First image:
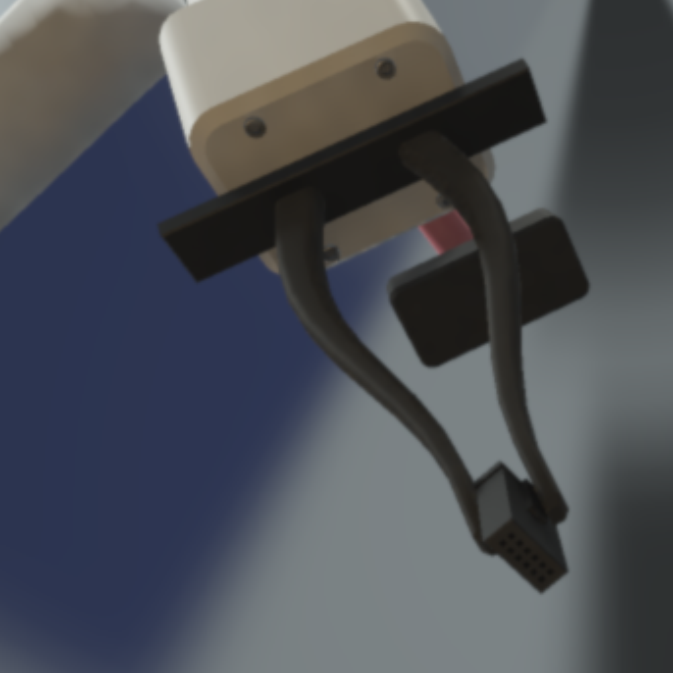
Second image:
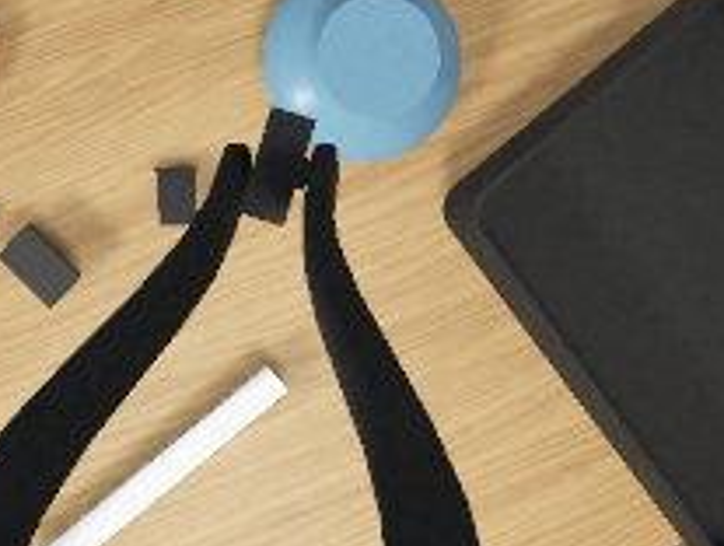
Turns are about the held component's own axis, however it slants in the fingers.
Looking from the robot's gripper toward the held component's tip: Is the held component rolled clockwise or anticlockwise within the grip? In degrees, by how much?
clockwise, 17°

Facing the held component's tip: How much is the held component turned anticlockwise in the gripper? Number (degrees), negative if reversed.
+17
